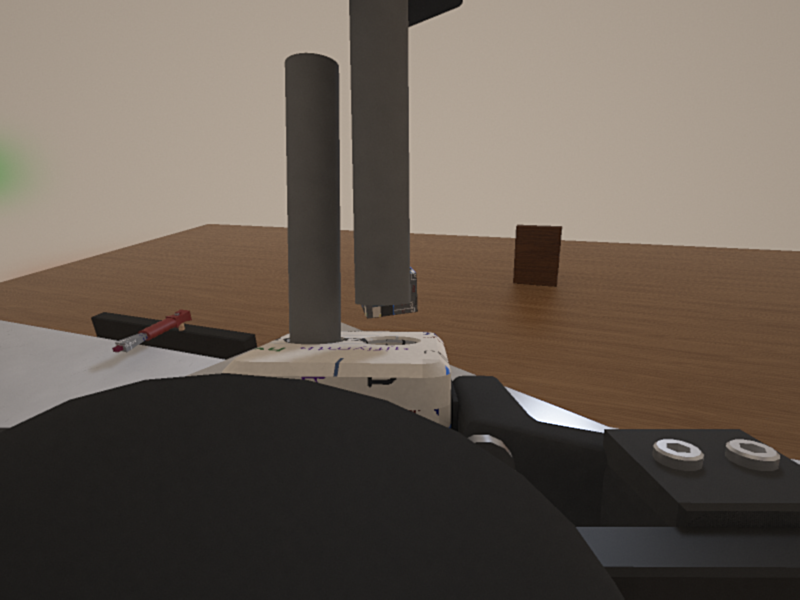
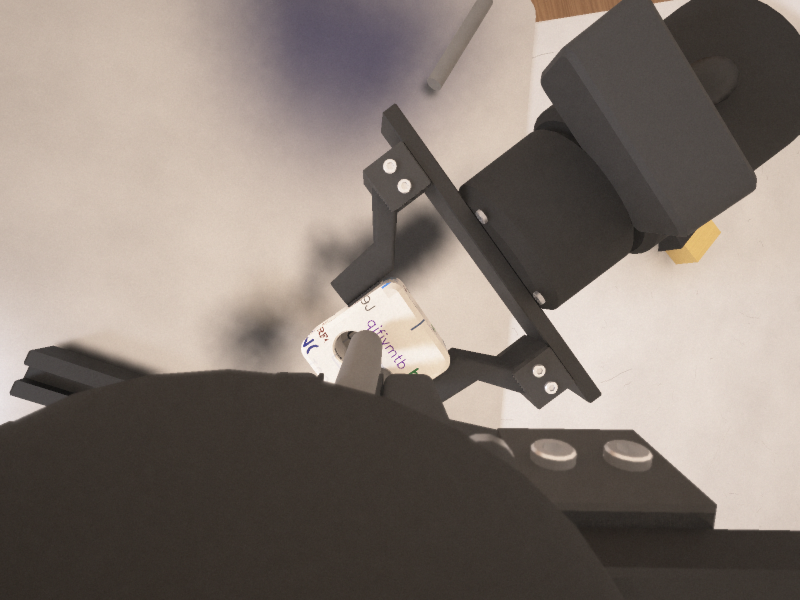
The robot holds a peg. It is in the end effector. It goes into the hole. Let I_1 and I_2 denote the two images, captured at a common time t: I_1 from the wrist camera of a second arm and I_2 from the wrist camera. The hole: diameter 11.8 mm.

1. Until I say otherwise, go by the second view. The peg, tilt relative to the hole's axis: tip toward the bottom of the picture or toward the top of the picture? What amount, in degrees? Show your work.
Tip at (365, 346)
30 mm back along its center line: (360, 373)
If it were straight, that would be at (357, 374)
The difference has a component of 0.3 px toward the top of the picture
At about 3.65 px/mm, that's 0.3 / 3.65 = 0.1 mm
Its back end leans asin(0.1 / 30) = 0° that way
Answer: 0°
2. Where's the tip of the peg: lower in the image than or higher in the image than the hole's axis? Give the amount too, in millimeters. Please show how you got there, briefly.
Tip at (365, 346), hole at (351, 347)
Gap along the axis ≈ 8.4 mm
Pushed straight in, it lands at (367, 340)
Its miss has a component of 7.8 px toward the top of the picture
Scale that way ≈ 2.81 px/mm
Offset = 7.8 / 2.81 = 2.8 mm
Answer: Higher, 2.8 mm
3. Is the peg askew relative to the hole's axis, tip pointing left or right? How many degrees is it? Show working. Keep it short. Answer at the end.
Tip at (365, 346)
30 mm back along its center line: (360, 373)
If it were straight, that would be at (357, 374)
The difference has a component of 2.8 px right
At about 3.79 px/mm, that's 2.8 / 3.79 = 0.7 mm
Its back end leans asin(0.7 / 30) = 1° that way, so its tip points left
Answer: Left, 1°
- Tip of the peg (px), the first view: (382, 302)
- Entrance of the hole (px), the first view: (390, 340)
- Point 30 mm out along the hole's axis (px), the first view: (390, 195)
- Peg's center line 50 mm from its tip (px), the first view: (379, 33)
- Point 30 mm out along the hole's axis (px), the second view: (339, 374)
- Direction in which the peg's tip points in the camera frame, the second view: [-0.03, -0.17, 0.99]
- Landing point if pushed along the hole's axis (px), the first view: (382, 345)
